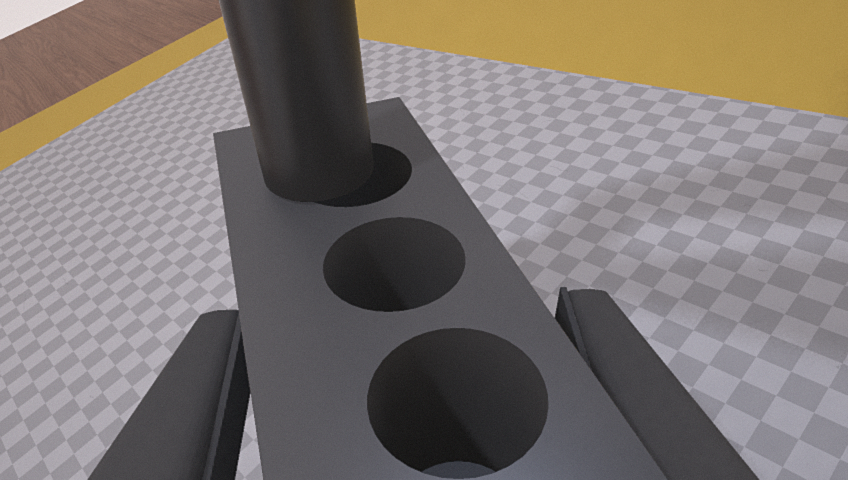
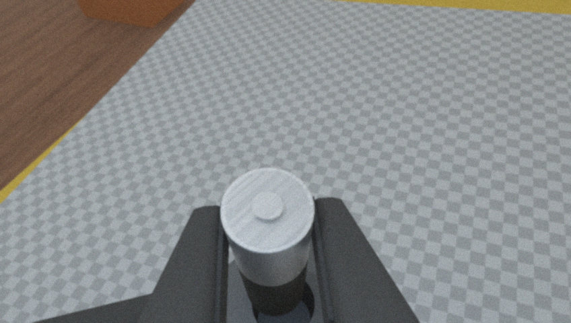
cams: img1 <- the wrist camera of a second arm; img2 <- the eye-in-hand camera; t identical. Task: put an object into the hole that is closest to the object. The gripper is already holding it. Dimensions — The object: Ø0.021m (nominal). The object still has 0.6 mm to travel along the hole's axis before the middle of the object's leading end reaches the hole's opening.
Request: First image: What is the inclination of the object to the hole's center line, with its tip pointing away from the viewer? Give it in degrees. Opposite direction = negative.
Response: 0
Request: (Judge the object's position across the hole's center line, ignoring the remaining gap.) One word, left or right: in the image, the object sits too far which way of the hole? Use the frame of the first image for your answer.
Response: left
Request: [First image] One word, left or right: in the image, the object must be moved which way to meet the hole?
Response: right
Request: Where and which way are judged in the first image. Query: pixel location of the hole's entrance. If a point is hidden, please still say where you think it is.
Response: (353, 172)
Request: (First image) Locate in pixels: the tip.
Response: (319, 171)
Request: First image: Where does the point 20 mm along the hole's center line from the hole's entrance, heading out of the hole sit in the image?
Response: (339, 74)
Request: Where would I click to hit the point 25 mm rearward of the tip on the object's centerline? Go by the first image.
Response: (296, 45)
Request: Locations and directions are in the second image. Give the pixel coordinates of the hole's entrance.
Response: (283, 303)
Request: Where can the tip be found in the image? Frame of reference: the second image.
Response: (275, 286)
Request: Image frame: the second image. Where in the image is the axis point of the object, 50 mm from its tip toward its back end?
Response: (270, 238)
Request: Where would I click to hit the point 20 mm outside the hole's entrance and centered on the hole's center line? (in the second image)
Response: (282, 289)
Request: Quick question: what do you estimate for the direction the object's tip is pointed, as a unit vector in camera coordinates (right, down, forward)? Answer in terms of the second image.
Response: [0.01, 0.51, 0.86]
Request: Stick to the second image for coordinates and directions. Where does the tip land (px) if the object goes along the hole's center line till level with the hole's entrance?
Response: (275, 286)
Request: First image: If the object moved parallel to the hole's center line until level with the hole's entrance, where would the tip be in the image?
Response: (319, 174)
